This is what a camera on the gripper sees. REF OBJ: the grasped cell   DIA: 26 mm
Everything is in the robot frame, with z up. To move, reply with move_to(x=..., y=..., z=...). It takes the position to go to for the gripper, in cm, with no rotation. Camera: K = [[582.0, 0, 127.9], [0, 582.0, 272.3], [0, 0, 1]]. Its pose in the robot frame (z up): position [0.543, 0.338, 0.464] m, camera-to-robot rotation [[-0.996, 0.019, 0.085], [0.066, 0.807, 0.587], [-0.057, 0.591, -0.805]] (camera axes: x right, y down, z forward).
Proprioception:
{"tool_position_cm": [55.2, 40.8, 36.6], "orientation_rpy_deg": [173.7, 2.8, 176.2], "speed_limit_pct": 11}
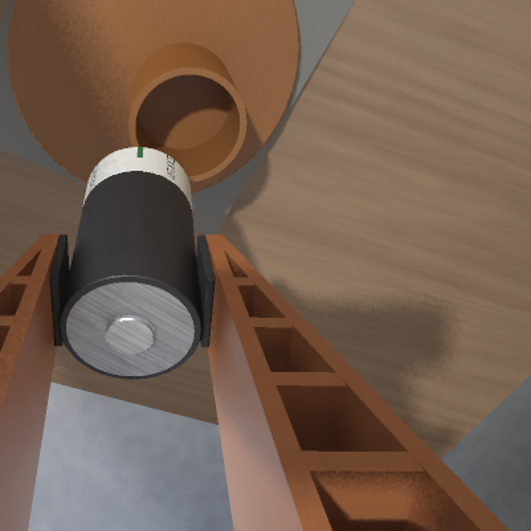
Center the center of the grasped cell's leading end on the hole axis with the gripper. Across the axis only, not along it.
move_to(x=53.9, y=39.9, z=36.5)
